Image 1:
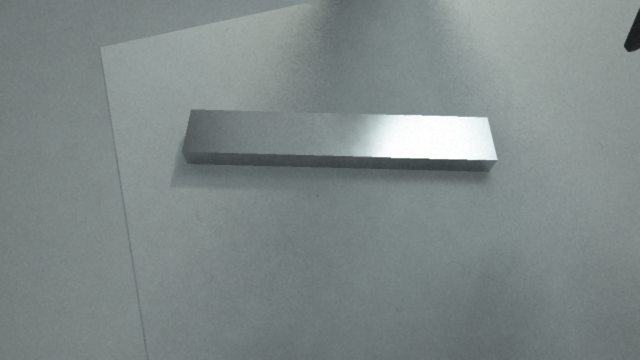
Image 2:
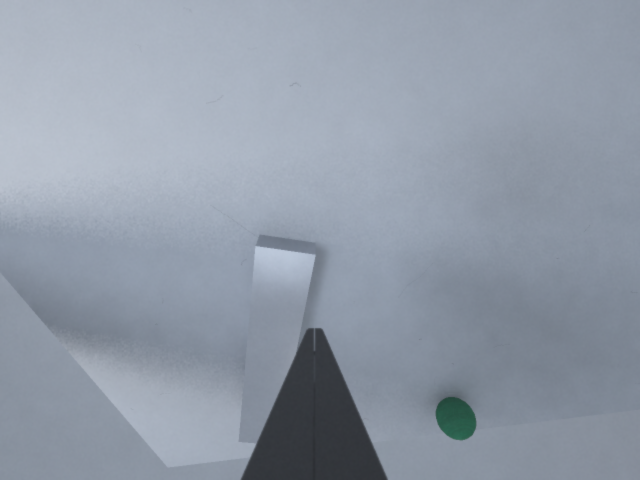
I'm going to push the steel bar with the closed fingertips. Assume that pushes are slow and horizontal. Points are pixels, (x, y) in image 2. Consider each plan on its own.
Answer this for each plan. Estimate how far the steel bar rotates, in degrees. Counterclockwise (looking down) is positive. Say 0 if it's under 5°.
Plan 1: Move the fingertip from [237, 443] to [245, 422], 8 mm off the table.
0
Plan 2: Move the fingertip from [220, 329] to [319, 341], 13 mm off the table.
-28
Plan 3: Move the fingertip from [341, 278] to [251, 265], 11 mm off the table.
17
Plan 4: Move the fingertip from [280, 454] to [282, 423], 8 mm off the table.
0
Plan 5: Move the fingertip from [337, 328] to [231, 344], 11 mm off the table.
26
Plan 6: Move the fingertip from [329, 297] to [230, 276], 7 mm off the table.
25
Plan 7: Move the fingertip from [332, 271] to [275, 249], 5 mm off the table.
12
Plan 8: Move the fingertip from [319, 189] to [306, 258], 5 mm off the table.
0
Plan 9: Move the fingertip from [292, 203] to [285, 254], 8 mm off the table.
0
